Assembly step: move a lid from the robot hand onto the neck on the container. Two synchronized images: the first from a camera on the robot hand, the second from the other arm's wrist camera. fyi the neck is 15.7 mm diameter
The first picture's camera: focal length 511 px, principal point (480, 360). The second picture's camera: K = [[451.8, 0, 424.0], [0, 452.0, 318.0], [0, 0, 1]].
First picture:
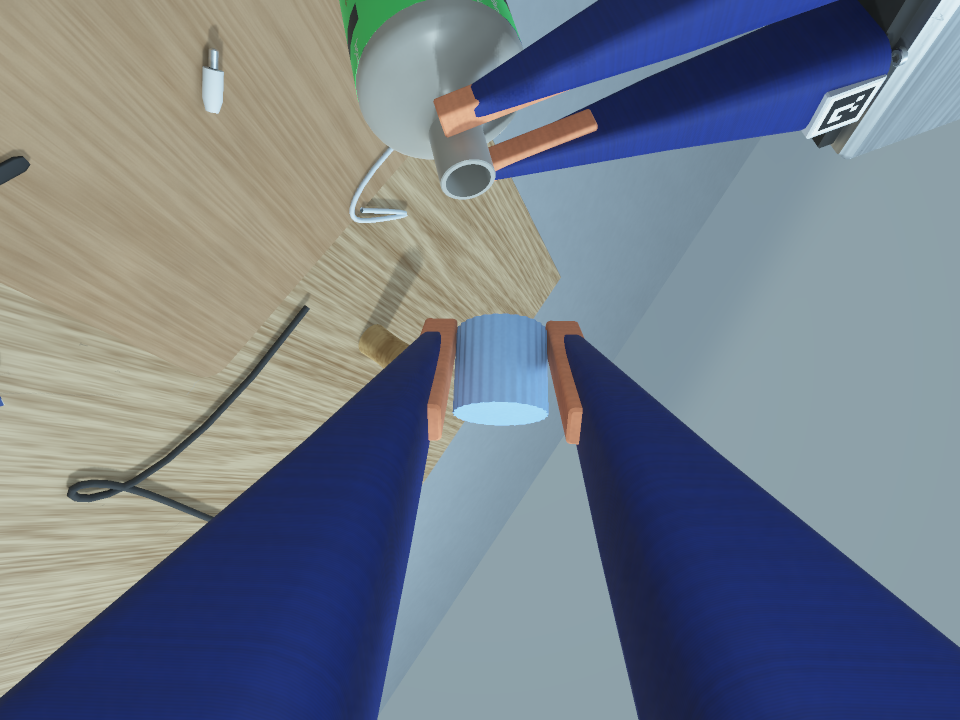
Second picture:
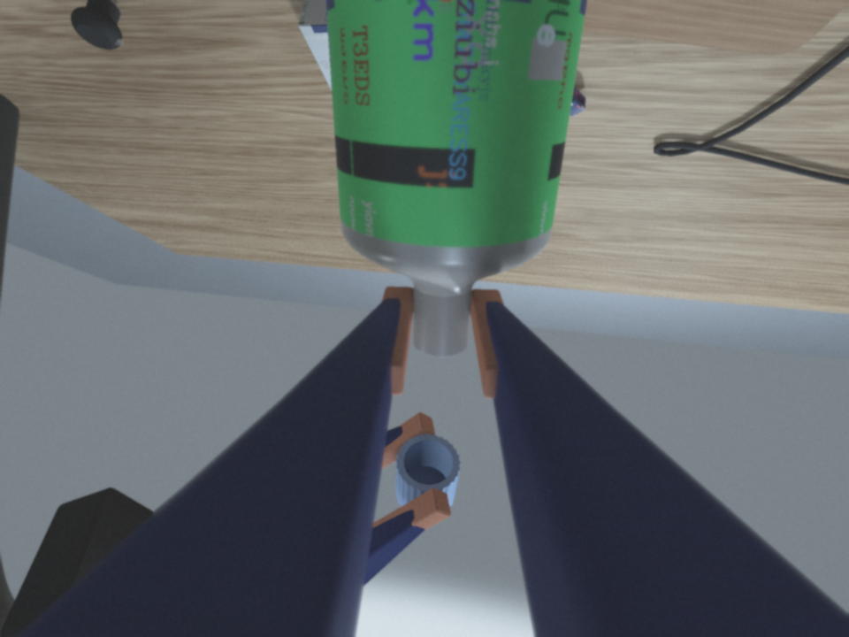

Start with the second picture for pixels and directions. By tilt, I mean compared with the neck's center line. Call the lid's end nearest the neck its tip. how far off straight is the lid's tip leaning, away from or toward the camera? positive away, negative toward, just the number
-14.2°
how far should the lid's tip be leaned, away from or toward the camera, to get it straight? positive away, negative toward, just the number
+14.2°
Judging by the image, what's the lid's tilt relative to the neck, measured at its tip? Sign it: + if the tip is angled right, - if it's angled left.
2.3°
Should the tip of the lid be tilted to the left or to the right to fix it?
The tip should be tilted to the left.
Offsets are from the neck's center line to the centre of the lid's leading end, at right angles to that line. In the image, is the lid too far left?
Yes
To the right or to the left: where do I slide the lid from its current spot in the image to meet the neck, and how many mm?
To the right, 2 mm
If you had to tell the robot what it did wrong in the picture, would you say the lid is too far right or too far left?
I'd say it's too far left.
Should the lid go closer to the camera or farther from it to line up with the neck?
Closer
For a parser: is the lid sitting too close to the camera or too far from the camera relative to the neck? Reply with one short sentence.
It is too far from the camera.
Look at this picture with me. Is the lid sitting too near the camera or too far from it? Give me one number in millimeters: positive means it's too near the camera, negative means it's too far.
-2 mm
